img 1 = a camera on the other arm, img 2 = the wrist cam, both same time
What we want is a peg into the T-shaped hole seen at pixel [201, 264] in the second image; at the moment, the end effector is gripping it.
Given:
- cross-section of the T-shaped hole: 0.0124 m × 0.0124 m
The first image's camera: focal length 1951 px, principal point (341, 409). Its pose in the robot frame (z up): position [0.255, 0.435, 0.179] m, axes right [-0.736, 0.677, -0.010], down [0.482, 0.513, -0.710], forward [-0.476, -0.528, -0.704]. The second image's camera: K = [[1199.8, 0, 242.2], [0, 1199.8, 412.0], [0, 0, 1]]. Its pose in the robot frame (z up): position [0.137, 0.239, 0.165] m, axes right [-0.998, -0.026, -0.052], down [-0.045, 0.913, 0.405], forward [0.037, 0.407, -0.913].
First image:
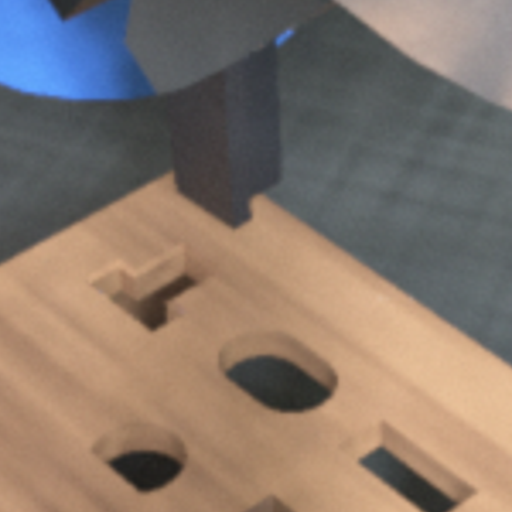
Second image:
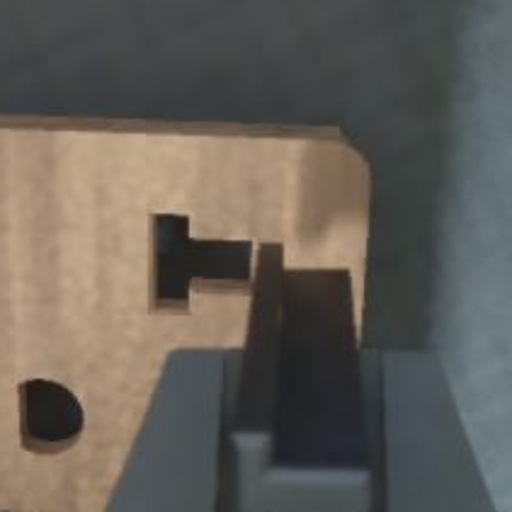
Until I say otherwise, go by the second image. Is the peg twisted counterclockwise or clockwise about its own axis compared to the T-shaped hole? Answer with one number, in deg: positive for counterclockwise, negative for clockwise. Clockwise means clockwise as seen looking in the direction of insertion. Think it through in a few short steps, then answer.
Across its tip, its midline runs from (265, 285) to (343, 286)
Matched to the T-shaped hole, that would run from (265, 284) to (343, 287)
So it's rolled about 2° counterclockwise
Answer: 2
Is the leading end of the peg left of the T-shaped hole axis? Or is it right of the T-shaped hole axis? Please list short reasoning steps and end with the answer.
Tip at (304, 285), T-shaped hole at (201, 264)
Gap along the axis ≈ 6.4 mm
Pushed straight in, it lands at (304, 269)
Its miss has a component of 102.2 px right
Scale that way ≈ 7.96 px/mm
Offset = 102.2 / 7.96 = 12.8 mm
Answer: Right
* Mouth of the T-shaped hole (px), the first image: (160, 280)
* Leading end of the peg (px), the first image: (237, 196)
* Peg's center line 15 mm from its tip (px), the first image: (231, 97)
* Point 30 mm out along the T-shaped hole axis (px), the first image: (140, 80)
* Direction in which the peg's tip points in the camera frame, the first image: [0.01, 0.71, 0.70]
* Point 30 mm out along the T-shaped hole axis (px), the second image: (177, 350)
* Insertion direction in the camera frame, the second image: [0.05, -0.41, 0.91]
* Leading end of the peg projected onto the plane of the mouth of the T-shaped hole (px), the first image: (239, 235)
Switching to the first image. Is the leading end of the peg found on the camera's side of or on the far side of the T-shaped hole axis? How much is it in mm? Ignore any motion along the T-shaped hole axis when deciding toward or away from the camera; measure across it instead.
Far side, 7.6 mm
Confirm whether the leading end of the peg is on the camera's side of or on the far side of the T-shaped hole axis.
Far side
